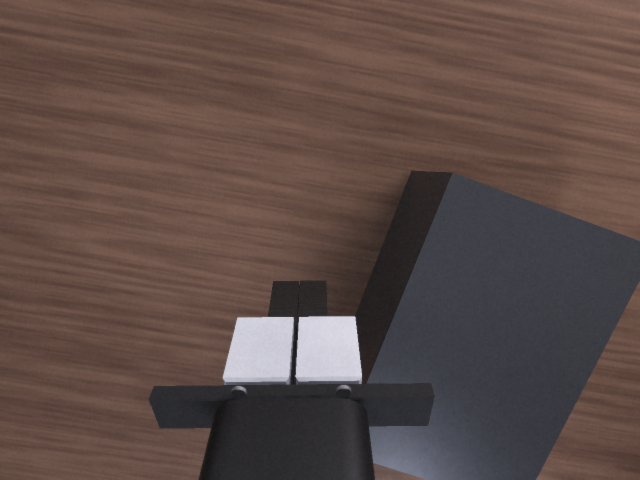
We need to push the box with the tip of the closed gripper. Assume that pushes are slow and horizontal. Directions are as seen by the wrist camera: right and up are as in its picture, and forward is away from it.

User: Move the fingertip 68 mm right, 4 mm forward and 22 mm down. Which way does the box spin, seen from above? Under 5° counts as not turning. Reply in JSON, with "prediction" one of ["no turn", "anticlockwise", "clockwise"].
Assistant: {"prediction": "no turn"}

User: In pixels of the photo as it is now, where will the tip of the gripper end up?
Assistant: (437, 331)

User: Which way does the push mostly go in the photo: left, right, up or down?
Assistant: right
